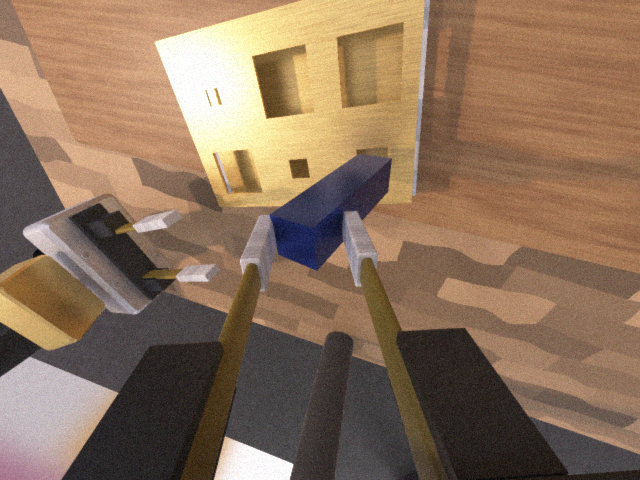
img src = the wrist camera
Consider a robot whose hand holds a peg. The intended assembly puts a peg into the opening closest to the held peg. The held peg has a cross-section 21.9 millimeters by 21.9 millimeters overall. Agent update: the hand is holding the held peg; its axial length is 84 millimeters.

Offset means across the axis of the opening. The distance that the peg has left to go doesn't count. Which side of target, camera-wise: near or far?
Near.
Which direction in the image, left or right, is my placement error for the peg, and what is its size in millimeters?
Right, 2 mm
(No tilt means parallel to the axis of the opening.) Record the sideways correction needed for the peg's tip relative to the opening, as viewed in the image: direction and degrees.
Left, 18°
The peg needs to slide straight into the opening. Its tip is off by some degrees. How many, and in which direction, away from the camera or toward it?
7 degrees, toward the camera.
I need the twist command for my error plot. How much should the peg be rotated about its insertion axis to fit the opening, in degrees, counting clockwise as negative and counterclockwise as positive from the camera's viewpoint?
6°
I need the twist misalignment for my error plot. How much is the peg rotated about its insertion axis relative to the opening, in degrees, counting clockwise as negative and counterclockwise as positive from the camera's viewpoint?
-6°
